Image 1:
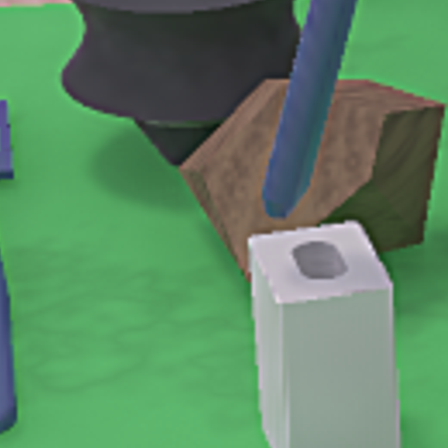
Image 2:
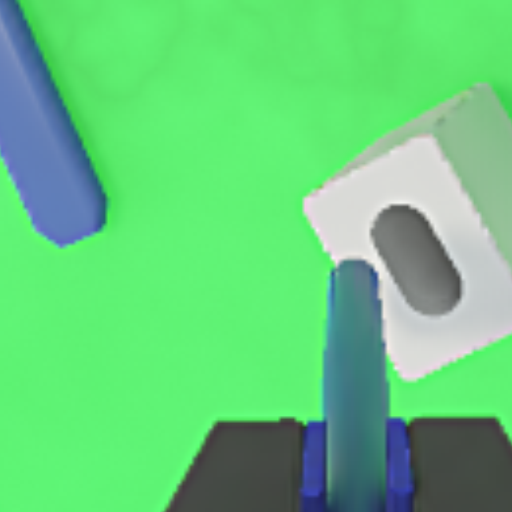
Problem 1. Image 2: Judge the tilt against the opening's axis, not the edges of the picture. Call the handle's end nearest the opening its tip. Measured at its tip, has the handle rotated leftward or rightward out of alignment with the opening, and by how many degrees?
Leftward, 15°
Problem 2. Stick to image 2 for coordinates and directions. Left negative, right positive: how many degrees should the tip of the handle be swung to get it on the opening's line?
15°
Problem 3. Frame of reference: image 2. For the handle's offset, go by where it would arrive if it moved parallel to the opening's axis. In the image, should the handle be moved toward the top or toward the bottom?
Top
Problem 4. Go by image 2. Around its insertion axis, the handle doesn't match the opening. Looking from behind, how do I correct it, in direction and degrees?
Counter-clockwise by 30°
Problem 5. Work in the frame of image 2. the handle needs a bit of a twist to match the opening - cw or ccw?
ccw
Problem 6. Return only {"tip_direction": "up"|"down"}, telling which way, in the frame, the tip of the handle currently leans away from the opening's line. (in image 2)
{"tip_direction": "down"}
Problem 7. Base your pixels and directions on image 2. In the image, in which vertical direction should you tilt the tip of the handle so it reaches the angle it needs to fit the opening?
Up
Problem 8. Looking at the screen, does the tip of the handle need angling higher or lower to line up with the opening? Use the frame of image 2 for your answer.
Higher
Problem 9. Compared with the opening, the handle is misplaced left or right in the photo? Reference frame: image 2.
Left
